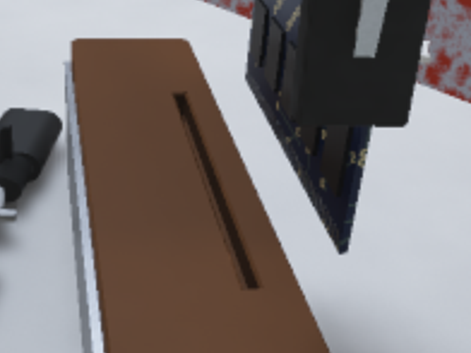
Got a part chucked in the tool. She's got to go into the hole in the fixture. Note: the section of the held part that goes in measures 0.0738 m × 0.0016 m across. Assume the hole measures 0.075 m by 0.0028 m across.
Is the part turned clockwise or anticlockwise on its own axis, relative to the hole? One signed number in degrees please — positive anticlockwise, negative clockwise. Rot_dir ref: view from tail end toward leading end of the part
-1

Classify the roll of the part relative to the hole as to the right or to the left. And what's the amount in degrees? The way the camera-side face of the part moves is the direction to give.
1° left

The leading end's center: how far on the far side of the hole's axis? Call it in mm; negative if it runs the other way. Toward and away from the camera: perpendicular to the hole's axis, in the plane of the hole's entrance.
6

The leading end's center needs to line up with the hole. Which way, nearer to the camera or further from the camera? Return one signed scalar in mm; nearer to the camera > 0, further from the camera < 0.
6
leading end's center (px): x=286, y=151
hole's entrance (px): x=208, y=171
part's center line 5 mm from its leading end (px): x=289, y=130
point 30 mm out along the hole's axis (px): x=217, y=37
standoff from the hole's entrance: 3 mm
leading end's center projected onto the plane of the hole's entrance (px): x=285, y=163
